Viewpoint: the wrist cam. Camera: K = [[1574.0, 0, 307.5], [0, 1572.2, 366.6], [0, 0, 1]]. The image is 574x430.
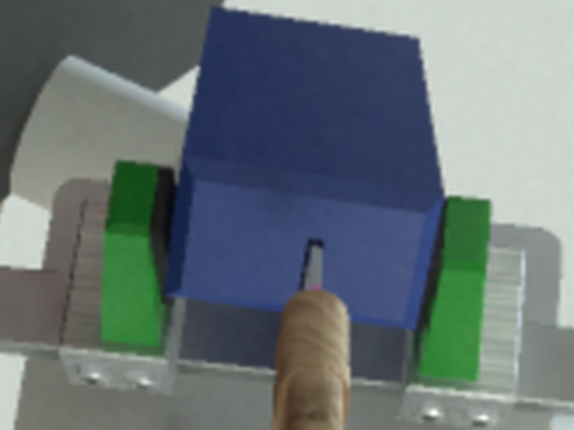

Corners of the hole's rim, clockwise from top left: (307, 238), (324, 240), (314, 296), (298, 293)
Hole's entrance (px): (311, 267)
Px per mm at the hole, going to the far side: 6.7
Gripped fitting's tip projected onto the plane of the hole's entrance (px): (312, 236)
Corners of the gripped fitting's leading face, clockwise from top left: (310, 244), (321, 246), (312, 299), (301, 298)

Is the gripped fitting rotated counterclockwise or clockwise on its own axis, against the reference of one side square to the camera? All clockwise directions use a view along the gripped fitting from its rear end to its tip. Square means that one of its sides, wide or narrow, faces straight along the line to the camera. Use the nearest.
Clockwise

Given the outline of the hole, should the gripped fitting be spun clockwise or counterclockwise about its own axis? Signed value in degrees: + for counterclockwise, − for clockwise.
0
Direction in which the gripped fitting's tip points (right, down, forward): [0.01, -0.50, 0.86]

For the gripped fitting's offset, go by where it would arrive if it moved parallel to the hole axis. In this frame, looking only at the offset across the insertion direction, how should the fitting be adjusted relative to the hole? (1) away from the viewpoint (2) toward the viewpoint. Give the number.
1
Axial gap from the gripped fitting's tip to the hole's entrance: 10.7 mm
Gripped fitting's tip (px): (311, 272)
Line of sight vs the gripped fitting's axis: 27°
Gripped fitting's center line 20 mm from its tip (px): (311, 350)
